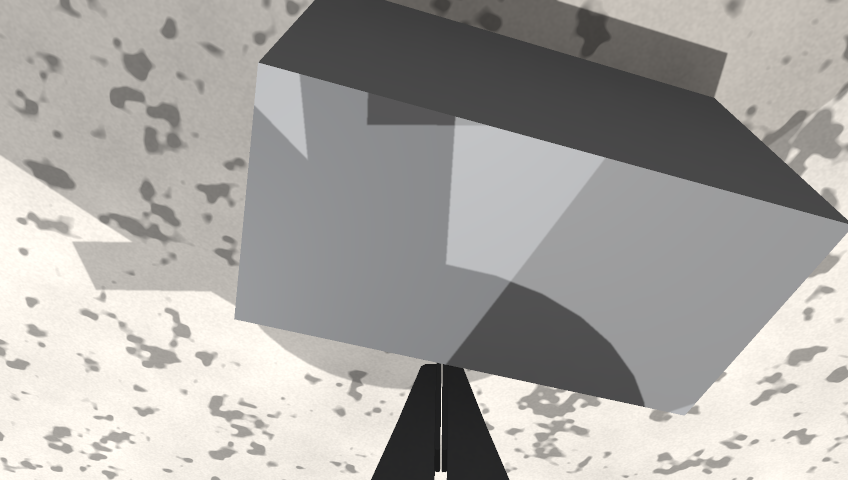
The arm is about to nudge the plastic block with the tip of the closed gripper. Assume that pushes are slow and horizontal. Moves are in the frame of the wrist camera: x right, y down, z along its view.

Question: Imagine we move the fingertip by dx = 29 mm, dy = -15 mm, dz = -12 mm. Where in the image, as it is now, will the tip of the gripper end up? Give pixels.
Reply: (618, 302)

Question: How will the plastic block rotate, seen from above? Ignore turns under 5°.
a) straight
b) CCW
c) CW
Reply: b
